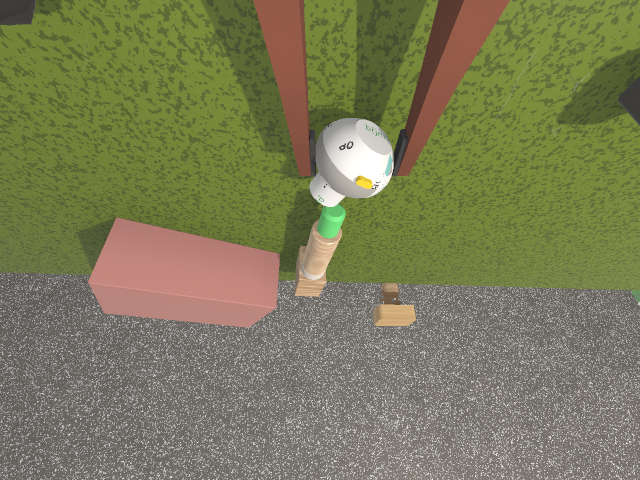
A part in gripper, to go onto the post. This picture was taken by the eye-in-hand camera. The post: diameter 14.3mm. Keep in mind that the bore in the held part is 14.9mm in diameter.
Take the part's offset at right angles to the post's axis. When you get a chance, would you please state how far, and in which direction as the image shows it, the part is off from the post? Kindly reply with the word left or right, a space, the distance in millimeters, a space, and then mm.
left 9 mm
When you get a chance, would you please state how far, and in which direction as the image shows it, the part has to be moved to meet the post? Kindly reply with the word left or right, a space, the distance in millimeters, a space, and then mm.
right 9 mm
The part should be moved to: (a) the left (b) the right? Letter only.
b
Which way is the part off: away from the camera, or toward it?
toward
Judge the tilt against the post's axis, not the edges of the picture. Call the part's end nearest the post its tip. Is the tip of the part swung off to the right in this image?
No.
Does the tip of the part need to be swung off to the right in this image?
Yes.
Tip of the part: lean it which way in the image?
Right
